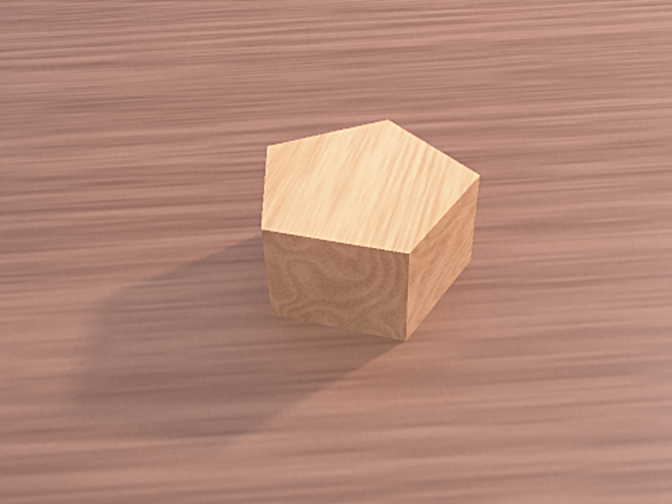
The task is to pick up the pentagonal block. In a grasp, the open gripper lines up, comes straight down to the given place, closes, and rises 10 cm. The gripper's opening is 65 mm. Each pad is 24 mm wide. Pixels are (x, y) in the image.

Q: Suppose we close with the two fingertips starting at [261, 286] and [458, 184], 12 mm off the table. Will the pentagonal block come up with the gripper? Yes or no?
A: Yes
